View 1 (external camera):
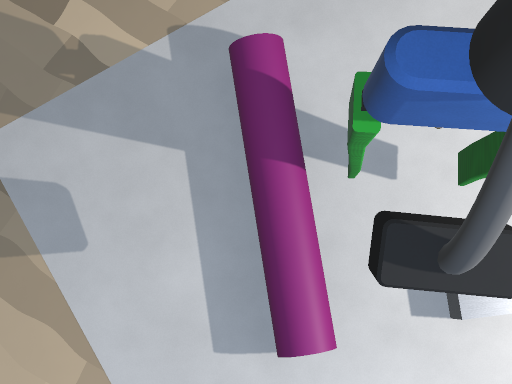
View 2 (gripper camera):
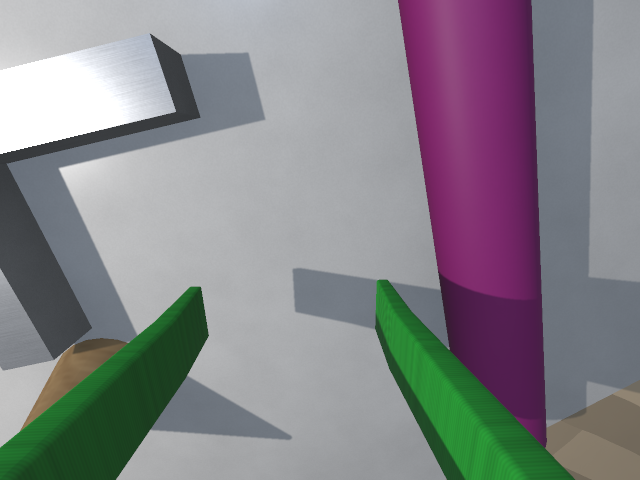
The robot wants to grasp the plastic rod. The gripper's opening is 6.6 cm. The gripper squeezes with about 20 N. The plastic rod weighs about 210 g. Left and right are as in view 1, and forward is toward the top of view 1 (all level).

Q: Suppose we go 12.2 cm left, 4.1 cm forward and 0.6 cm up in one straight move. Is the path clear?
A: No.
